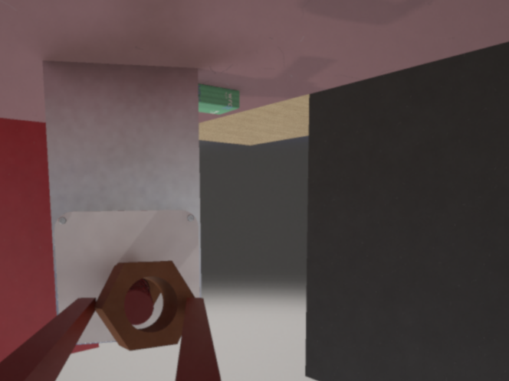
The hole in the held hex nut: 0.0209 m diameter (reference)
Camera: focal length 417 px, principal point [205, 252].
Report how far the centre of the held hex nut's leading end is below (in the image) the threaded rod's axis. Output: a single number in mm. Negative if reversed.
-13.4

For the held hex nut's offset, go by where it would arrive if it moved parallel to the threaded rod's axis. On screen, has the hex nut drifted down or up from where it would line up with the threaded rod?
Up

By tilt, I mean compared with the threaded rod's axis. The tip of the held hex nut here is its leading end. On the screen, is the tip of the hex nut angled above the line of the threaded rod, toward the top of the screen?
No

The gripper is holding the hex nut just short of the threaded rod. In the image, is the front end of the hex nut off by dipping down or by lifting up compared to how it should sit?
down

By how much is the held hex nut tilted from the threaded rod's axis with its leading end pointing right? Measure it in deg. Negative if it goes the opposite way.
-14.3
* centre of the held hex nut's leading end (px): [138, 303]
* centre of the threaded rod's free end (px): [135, 307]
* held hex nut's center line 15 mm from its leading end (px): [150, 304]
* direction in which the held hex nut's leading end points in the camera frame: [-0.43, 0.09, 0.90]

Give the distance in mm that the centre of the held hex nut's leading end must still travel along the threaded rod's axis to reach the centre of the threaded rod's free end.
Can't tell exactly when looking along the axis: about 37 to 60 mm. A side view would help.
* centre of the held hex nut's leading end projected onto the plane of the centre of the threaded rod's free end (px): [135, 282]
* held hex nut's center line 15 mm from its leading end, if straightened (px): [140, 312]
